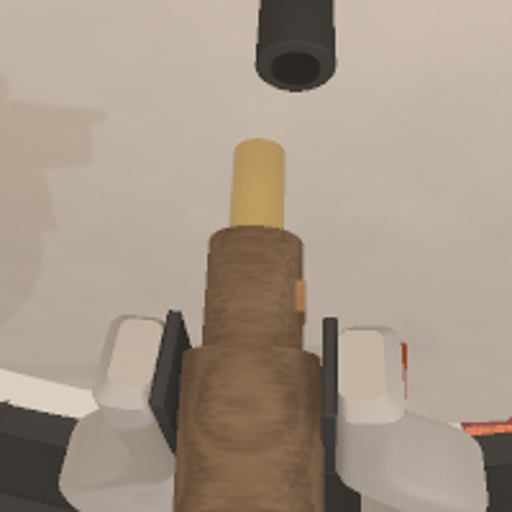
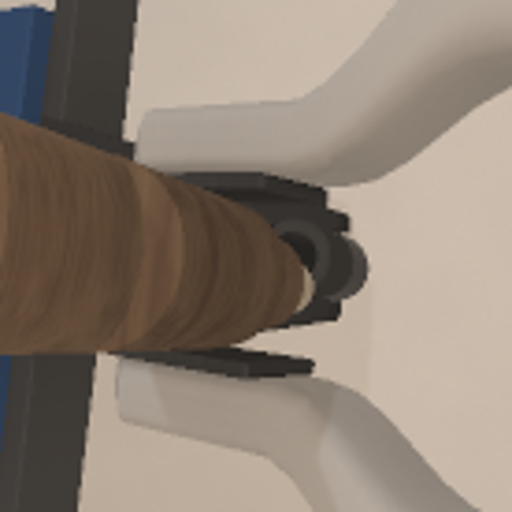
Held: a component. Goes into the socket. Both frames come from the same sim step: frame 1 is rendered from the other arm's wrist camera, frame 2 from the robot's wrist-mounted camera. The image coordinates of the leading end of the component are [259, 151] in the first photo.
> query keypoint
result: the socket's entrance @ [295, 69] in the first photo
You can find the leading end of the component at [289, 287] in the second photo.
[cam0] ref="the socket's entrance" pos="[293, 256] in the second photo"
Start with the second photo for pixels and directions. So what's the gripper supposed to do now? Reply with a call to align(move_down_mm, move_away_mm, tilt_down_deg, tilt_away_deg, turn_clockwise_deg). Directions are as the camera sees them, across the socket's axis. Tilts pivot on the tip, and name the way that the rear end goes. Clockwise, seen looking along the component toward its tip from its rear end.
align(-3.9, 3.6, 1, 2, 0)
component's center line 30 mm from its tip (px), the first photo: [250, 403]
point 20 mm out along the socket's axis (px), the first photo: [293, 212]
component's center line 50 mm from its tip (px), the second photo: [92, 252]
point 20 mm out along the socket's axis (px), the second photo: [240, 242]
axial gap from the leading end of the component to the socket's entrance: 10.2 mm
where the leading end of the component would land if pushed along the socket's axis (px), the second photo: [312, 290]
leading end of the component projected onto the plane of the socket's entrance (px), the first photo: [263, 84]

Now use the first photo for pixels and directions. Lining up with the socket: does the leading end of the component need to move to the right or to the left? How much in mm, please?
right, 4.0 mm

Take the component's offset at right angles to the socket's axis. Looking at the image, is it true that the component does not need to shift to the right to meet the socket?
No
